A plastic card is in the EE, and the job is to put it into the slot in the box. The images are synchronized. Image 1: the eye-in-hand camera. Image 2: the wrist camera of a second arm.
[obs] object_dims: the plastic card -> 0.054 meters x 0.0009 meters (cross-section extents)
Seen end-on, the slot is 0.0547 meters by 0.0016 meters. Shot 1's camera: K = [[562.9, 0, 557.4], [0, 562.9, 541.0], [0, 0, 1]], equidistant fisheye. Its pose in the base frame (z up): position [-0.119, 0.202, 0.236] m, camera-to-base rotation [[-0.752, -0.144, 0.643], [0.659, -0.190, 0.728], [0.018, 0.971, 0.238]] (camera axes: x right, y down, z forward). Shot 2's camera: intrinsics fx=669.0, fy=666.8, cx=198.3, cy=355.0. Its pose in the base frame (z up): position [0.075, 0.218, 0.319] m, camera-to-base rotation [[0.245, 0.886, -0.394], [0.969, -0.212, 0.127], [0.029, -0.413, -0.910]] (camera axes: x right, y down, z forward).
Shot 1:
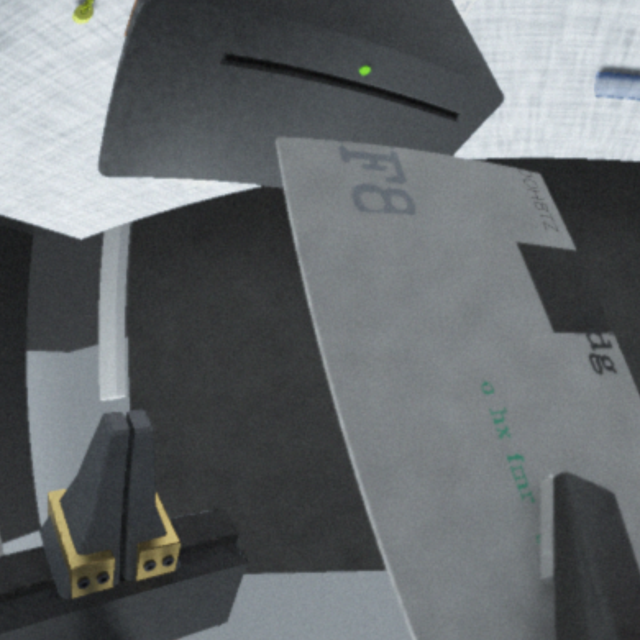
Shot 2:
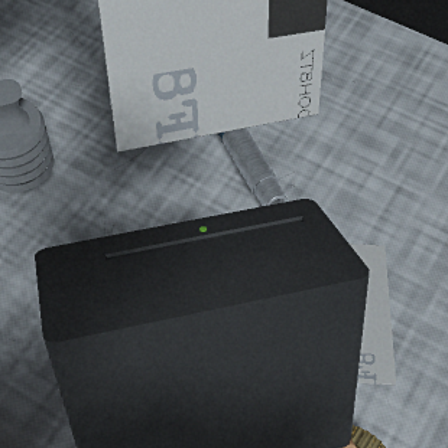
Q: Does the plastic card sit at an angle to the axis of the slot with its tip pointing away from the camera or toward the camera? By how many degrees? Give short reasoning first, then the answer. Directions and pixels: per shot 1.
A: Tip at [424, 152]
50 mm back along its center line: [516, 396]
If it were straight, that would be at [510, 395]
The difference has a component of 3.6 px away from the camera
At about 2.25 px/mm, that's 3.6 / 2.25 = 1.6 mm
Its tail end leans asin(1.6 / 50) = 2° that way, so its tip points toward the camera
Final answer: toward, 2 degrees
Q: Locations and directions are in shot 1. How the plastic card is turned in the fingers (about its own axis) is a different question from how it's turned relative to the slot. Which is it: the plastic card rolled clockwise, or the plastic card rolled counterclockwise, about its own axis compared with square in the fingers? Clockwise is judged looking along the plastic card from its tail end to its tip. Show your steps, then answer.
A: Across its tip, its midline runs from [284, 138] to [533, 173]
Square in the fingers, that would run from [290, 126] to [524, 181]
So it's rolled about 6° counterclockwise
Final answer: counterclockwise
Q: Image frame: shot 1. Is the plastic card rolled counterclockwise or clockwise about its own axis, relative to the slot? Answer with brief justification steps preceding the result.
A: Across its tip, its midline runs from [284, 138] to [533, 173]
Matched to the slot, that would run from [290, 126] to [524, 181]
So it's rolled about 6° counterclockwise
Final answer: counterclockwise
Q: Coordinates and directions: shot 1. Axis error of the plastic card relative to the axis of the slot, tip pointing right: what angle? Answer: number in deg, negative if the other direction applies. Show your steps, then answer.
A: Tip at [424, 152]
50 mm back along its center line: [516, 396]
If it were straight, that would be at [510, 395]
The difference has a component of 6.1 px right
At about 7.02 px/mm, that's 6.1 / 7.02 = 0.9 mm
Its tail end leans asin(0.9 / 50) = 1° that way, so its tip points left
Final answer: -1
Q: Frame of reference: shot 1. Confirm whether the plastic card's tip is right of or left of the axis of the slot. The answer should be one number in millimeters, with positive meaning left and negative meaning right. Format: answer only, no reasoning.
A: -8.6
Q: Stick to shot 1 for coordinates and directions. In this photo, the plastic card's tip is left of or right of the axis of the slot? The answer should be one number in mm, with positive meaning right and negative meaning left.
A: 8.6
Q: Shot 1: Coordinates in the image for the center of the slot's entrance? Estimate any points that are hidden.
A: [353, 85]
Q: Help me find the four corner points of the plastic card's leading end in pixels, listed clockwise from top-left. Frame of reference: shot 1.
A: [285, 136], [534, 172], [531, 174], [283, 140]
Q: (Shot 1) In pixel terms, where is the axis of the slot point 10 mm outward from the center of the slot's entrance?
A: [361, 112]
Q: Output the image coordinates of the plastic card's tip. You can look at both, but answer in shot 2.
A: [221, 132]
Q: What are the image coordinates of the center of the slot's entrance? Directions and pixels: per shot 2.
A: [207, 237]
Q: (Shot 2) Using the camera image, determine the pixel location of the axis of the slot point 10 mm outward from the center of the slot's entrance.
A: [204, 204]
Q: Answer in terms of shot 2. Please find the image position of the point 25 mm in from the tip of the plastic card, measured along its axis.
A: [219, 26]
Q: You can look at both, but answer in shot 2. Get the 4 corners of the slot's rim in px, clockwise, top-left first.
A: [110, 254], [299, 217], [301, 220], [110, 257]
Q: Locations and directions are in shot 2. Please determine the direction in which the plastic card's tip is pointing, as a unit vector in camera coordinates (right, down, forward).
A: [0.04, 0.75, 0.66]
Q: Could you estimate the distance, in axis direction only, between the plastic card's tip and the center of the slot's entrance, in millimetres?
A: 26.3 mm
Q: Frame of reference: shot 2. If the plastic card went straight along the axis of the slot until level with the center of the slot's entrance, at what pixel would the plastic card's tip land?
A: [226, 223]
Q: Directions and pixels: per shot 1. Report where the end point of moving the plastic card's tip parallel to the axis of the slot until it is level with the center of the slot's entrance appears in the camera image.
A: [396, 74]
